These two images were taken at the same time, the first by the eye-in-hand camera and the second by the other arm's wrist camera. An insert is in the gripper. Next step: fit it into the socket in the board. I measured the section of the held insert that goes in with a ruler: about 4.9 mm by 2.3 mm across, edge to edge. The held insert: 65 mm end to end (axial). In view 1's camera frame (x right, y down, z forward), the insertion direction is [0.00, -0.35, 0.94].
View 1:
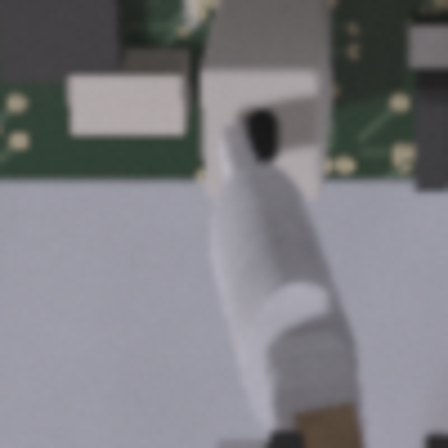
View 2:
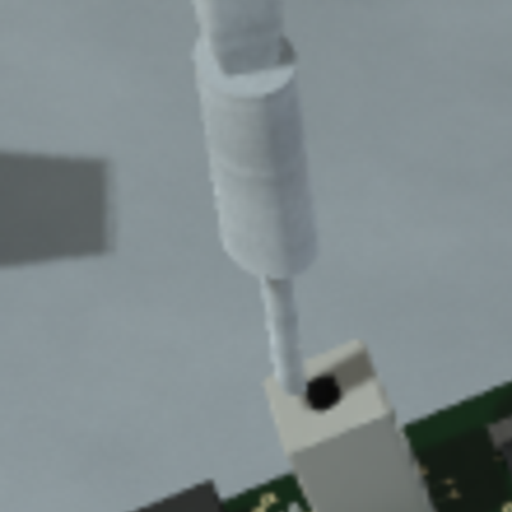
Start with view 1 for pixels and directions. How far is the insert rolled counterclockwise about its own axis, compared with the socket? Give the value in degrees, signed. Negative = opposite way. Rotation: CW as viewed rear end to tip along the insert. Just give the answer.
+3.2

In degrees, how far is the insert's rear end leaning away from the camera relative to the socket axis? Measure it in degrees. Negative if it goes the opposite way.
-2.7

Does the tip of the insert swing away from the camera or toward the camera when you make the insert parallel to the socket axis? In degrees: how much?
Toward, 2.7°

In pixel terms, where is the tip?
[233, 148]

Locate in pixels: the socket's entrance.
[262, 136]

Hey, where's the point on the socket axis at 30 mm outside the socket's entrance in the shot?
[230, 337]

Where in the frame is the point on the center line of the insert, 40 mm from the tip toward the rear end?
[319, 426]

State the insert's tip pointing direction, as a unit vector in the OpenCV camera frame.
[-0.24, -0.34, 0.91]

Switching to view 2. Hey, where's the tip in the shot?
[291, 381]

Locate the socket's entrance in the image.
[323, 392]

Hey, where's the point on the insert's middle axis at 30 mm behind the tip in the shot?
[248, 85]

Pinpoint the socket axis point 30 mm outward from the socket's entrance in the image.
[202, 124]

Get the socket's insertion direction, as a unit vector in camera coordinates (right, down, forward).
[0.36, 0.71, 0.61]

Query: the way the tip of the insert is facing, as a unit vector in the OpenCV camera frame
[0.13, 0.78, 0.62]

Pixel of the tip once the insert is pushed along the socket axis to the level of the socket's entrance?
[300, 401]

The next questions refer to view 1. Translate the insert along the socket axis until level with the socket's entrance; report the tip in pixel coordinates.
[235, 135]
